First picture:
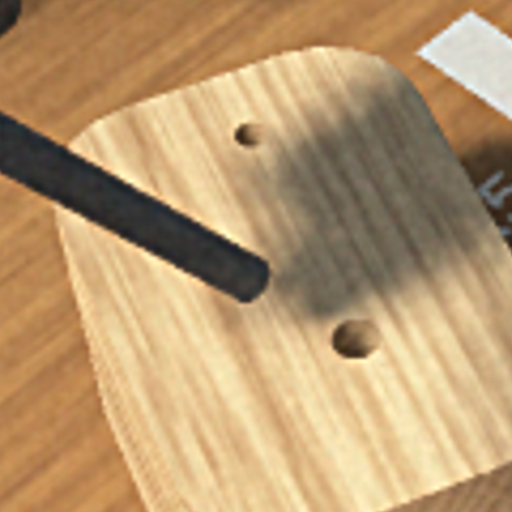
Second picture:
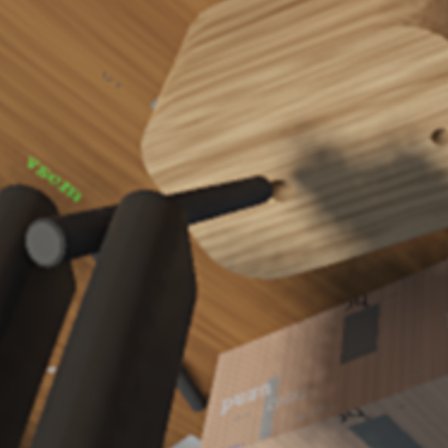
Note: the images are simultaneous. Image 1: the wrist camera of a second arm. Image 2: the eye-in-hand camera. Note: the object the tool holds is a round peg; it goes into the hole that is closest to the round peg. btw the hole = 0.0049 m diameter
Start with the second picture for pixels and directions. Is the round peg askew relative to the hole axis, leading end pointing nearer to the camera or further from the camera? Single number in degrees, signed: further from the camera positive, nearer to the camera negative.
30
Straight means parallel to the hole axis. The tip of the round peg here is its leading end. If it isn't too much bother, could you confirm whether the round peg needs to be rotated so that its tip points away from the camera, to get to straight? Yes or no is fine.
No
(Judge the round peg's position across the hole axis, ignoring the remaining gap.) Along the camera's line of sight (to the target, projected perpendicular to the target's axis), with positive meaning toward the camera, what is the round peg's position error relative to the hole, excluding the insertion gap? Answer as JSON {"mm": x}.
{"mm": 8}
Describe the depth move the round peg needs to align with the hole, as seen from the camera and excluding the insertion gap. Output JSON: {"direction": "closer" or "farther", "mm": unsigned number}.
{"direction": "farther", "mm": 8}
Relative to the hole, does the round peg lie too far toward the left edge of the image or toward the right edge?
It lies too far toward the left edge.
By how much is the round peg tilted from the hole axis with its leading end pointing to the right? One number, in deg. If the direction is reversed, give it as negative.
19
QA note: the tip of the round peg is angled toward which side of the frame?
Right
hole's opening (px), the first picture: [356, 339]
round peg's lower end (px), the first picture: [253, 281]
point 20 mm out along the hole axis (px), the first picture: [339, 206]
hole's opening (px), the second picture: [280, 190]
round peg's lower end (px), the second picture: [260, 189]
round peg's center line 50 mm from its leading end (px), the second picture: [89, 232]
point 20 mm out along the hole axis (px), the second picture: [263, 275]
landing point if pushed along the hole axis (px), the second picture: [270, 148]
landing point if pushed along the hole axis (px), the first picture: [264, 349]
